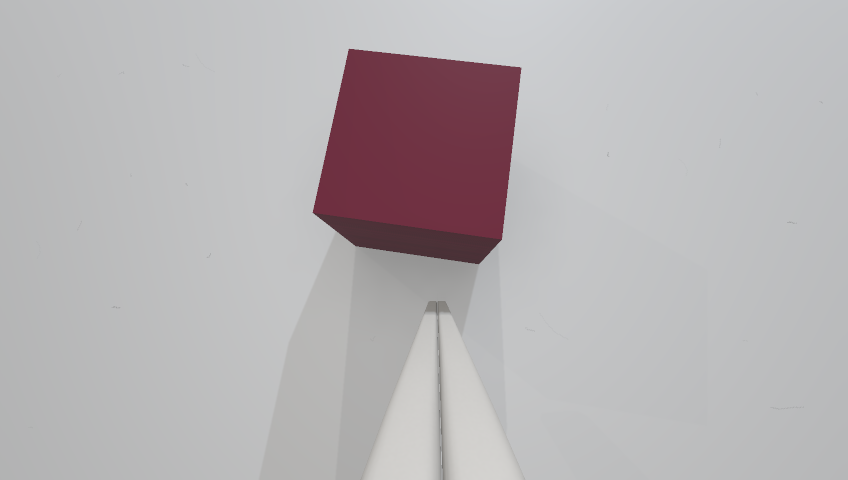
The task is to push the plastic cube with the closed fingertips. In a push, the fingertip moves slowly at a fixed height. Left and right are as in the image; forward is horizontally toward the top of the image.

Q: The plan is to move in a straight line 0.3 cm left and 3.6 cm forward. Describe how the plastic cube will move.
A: It slides along with almost no turn.

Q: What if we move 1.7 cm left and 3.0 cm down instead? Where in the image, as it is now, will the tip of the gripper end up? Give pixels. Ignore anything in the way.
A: [396, 314]

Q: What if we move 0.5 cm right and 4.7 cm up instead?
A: [466, 320]
